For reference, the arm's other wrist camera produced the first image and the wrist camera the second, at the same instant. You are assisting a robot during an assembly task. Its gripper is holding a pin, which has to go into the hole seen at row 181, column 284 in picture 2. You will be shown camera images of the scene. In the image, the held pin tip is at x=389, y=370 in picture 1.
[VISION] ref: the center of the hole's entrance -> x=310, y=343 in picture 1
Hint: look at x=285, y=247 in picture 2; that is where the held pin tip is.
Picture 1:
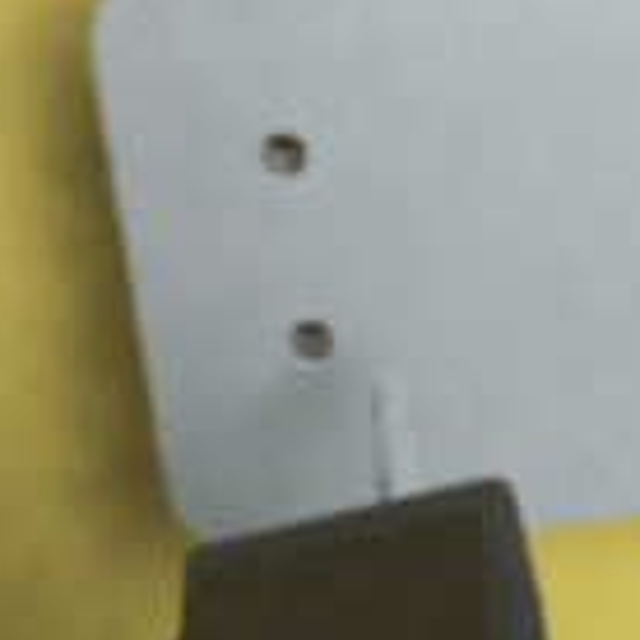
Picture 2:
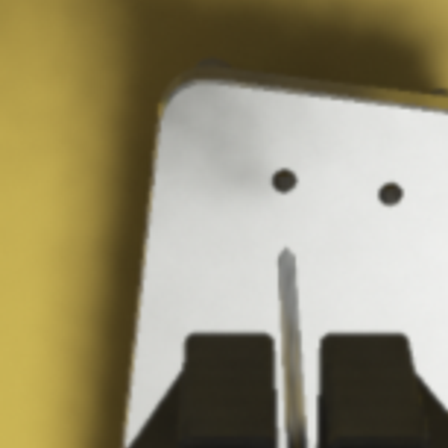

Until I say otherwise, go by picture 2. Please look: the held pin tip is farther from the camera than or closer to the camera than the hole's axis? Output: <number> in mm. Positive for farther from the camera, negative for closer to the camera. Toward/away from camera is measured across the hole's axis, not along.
+4.5
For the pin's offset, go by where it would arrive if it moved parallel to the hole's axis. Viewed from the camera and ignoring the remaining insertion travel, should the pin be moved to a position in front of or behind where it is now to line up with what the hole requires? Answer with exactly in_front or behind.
in_front
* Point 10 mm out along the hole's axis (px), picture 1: x=310, y=419
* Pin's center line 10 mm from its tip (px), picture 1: x=394, y=452
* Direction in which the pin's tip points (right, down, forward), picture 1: [0.00, -0.53, 0.85]
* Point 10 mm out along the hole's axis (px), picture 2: x=287, y=220
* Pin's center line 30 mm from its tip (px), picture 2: x=294, y=398
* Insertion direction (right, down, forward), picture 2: [0.00, -0.53, 0.85]
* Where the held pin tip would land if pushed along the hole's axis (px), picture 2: x=284, y=221
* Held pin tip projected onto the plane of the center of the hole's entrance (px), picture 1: x=386, y=323
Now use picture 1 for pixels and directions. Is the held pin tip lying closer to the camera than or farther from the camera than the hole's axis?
Closer
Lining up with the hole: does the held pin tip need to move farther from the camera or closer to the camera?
Farther
